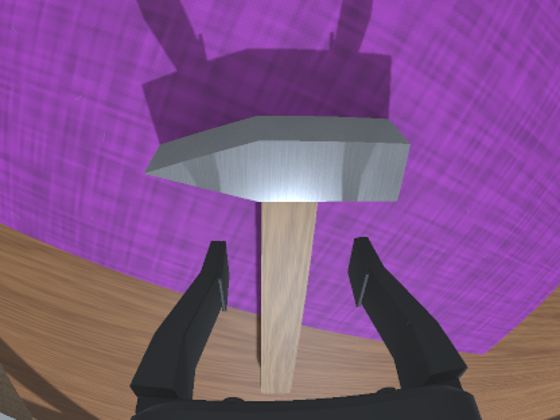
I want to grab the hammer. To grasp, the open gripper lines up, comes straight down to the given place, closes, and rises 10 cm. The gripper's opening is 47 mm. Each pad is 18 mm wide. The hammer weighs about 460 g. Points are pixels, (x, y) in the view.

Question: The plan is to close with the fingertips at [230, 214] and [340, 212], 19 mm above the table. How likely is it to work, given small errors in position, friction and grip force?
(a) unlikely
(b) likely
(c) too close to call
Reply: c
